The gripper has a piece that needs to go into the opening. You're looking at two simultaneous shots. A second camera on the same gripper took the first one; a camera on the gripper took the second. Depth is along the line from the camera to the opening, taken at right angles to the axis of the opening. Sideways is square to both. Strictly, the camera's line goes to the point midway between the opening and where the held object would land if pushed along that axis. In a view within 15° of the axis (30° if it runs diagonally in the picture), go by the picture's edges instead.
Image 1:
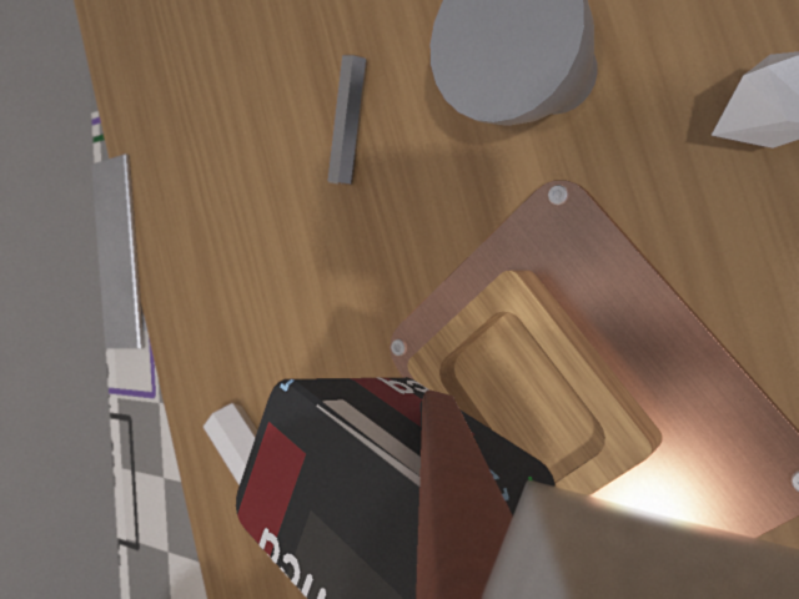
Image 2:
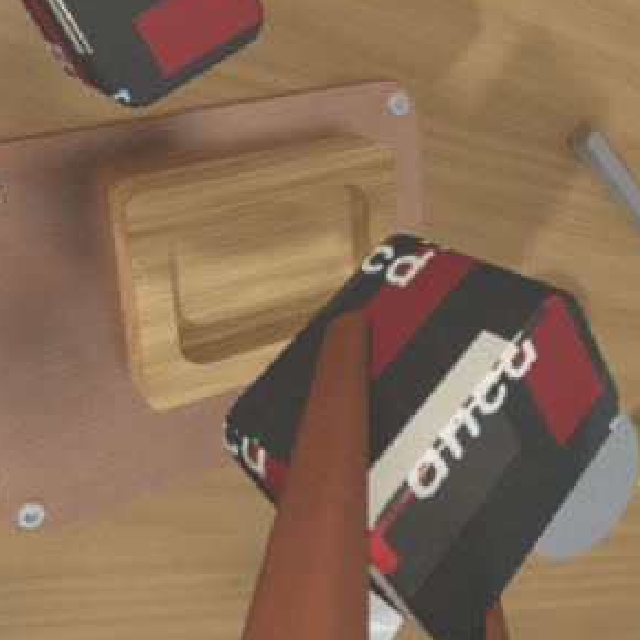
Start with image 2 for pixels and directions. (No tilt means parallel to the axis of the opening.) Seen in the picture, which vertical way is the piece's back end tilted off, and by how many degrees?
Up, 7°

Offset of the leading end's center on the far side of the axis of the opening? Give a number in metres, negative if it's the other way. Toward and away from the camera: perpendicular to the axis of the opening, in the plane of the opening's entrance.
-0.0056

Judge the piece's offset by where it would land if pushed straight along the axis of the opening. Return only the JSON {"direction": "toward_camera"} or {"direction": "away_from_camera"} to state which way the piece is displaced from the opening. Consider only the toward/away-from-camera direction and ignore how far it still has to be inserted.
{"direction": "toward_camera"}

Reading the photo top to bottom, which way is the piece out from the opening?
Toward the bottom

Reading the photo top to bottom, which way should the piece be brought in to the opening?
Toward the top

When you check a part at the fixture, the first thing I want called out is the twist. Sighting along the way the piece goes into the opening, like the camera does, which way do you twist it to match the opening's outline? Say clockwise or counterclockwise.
clockwise

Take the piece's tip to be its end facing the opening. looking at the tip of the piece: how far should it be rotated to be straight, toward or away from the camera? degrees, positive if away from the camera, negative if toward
+7°

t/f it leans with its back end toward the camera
false
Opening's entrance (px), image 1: (516, 403)
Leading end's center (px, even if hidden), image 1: (447, 482)
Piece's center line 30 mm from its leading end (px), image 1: (336, 508)
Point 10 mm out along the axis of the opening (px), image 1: (499, 411)
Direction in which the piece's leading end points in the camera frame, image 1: [0.63, 0.08, 0.77]
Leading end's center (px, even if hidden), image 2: (351, 376)
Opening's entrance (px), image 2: (277, 271)
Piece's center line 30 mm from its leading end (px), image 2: (498, 459)
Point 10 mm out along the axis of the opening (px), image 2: (300, 288)
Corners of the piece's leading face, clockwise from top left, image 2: (399, 225), (462, 337), (302, 532), (213, 426)
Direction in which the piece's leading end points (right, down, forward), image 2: [-0.66, -0.15, 0.74]
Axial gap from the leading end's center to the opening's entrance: 0.0450 m
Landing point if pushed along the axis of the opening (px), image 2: (237, 283)
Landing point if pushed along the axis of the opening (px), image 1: (536, 430)

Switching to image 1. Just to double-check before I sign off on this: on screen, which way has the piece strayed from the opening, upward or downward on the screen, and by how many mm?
Downward, 8.4 mm

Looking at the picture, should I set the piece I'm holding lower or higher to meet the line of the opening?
higher

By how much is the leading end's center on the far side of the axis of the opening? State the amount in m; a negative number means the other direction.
-0.0015

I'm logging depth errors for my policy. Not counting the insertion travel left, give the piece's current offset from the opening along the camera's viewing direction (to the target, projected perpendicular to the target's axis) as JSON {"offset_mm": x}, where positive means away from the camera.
{"offset_mm": -1.5}
